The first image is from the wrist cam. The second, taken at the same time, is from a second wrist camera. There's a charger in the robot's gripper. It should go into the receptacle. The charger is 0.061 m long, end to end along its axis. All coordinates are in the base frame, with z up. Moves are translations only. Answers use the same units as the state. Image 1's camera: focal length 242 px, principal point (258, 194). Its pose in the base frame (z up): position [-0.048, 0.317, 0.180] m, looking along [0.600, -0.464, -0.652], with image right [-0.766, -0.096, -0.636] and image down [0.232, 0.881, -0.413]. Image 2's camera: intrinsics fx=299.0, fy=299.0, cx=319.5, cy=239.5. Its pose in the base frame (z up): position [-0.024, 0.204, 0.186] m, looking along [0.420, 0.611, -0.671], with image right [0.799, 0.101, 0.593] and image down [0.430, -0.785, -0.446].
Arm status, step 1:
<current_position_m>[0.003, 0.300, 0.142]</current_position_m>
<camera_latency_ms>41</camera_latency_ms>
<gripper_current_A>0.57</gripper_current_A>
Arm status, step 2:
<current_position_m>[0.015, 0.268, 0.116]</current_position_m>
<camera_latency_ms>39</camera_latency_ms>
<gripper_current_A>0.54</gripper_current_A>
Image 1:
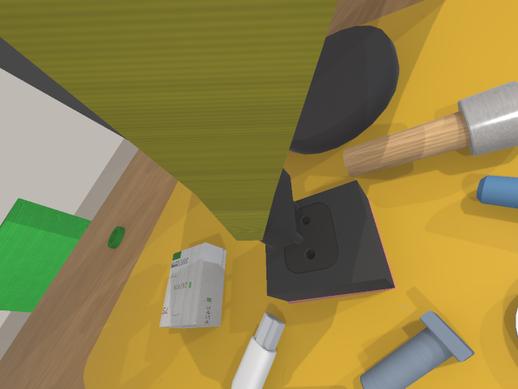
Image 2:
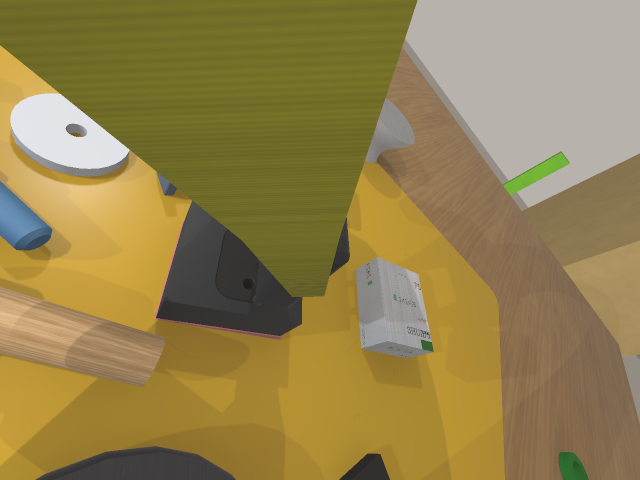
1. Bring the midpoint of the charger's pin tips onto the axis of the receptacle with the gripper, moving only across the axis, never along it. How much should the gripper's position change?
[-0.005, 0.007, 0.000]

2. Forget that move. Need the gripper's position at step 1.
[0.003, 0.300, 0.142]
